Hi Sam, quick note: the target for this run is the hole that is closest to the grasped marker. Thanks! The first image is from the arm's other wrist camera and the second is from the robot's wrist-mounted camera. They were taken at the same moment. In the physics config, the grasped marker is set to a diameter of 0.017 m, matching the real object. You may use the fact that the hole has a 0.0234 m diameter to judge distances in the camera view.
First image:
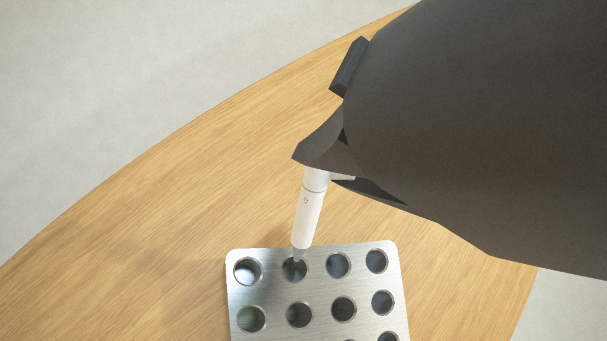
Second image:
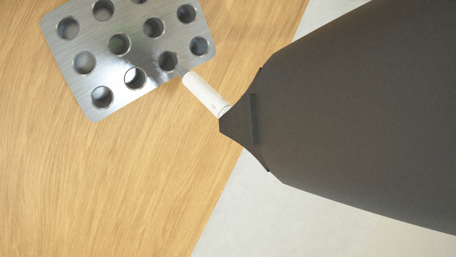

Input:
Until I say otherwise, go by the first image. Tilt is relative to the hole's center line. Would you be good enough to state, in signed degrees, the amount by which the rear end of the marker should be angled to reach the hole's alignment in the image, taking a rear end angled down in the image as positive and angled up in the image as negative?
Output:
+28°

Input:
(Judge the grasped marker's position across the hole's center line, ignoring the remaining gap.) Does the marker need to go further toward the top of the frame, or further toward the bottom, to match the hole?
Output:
Further toward the bottom

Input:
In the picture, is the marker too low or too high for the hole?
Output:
It's too high in the picture.

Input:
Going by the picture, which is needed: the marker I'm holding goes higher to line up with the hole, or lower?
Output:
lower
